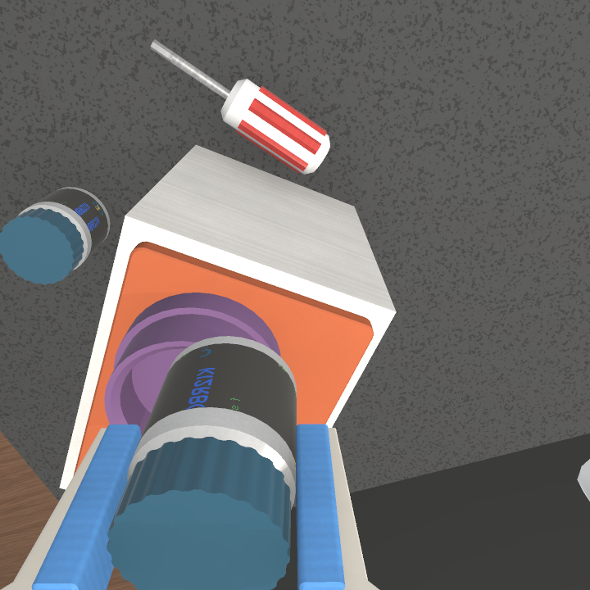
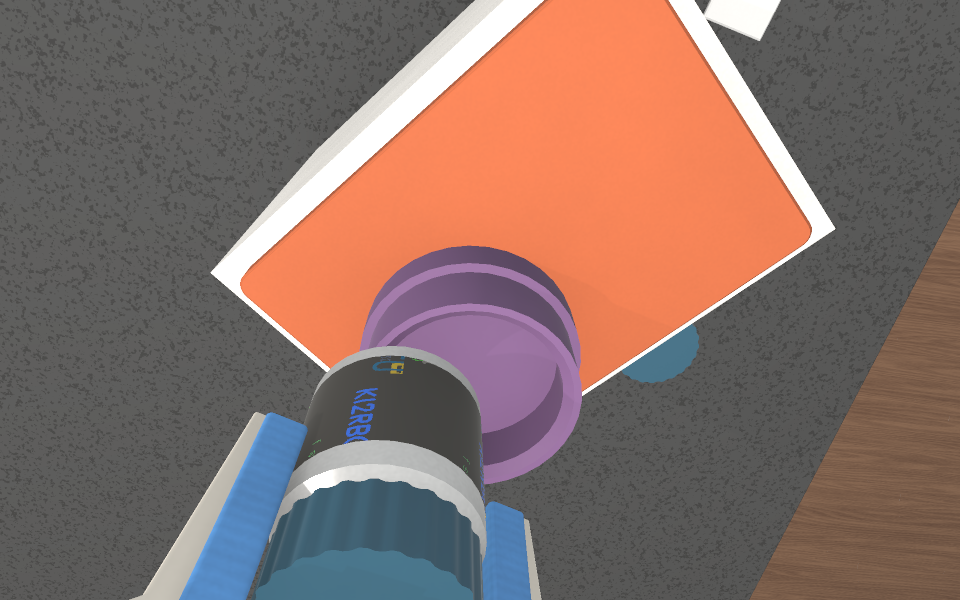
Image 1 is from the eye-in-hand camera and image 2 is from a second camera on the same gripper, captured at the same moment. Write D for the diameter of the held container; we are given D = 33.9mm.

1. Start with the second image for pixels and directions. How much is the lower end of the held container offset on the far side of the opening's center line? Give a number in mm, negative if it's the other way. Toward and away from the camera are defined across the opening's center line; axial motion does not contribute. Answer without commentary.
3.2
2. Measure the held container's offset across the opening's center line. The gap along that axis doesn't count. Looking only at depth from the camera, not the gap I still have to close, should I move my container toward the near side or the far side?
Toward the near side.
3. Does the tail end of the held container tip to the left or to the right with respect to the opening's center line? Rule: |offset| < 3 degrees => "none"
none
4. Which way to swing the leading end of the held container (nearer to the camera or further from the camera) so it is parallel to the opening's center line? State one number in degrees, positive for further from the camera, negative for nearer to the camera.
0.5
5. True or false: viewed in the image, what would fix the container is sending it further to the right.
True
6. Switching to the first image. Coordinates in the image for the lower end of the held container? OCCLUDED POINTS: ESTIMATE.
x=232, y=387
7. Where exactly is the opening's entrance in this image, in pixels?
x=189, y=411
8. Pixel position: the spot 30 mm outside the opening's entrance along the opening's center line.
x=163, y=503
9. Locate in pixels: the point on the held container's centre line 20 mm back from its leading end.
x=221, y=441
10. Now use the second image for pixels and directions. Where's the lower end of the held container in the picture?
x=397, y=410
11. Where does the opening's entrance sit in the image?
x=470, y=401
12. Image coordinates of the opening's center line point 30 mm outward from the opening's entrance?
x=471, y=514
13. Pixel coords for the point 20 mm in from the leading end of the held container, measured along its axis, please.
x=387, y=482
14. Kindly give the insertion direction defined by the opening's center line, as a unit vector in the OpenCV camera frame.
[-0.02, -0.46, 0.89]
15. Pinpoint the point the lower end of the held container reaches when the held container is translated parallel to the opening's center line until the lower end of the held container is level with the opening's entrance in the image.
x=397, y=409
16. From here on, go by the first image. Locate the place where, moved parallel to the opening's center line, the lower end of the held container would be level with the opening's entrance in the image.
x=232, y=386
